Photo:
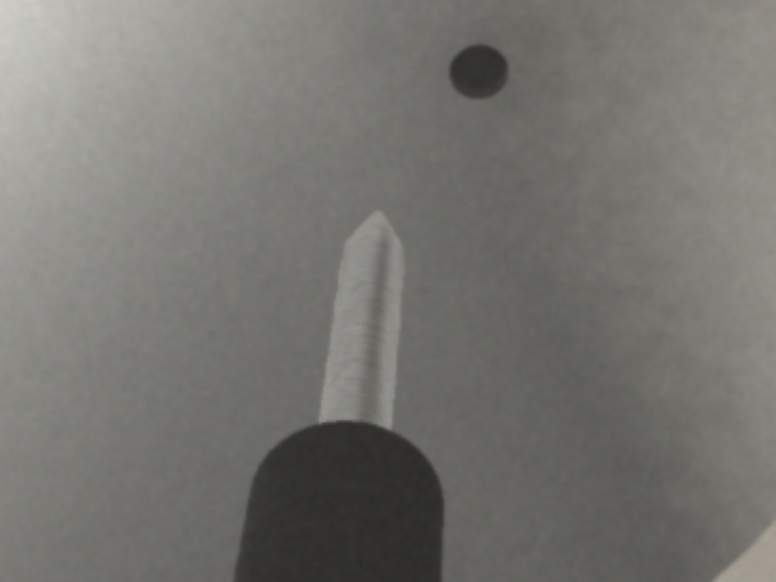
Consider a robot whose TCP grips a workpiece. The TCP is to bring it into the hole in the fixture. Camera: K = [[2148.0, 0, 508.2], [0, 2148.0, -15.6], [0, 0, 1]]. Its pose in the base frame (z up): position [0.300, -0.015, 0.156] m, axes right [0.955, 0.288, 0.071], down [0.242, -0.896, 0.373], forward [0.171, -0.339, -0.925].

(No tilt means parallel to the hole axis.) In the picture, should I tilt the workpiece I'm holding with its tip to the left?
Yes
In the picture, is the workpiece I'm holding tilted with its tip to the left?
No
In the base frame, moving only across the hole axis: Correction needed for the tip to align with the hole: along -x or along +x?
+x
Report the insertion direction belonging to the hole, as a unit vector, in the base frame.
[0.00, 0.00, -1.00]
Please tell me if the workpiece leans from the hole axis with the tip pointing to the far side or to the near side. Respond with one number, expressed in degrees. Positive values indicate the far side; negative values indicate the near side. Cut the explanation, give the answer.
2.3
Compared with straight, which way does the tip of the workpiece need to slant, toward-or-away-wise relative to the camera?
Toward the camera
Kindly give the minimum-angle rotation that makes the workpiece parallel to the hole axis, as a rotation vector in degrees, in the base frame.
[1, 4, 0]
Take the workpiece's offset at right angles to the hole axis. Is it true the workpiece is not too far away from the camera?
No
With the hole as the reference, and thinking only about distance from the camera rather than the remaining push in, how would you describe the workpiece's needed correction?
Closer to the camera
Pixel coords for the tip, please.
(378, 214)
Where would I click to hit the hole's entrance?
(479, 72)
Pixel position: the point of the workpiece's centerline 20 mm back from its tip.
(364, 344)
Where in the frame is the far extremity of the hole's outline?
(481, 99)
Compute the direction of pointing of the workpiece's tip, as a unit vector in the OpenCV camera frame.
[-0.01, -0.34, 0.94]
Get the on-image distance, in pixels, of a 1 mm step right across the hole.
12.1
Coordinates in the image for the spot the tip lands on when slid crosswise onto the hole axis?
(490, 155)
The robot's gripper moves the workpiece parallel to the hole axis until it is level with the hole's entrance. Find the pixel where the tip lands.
(375, 127)
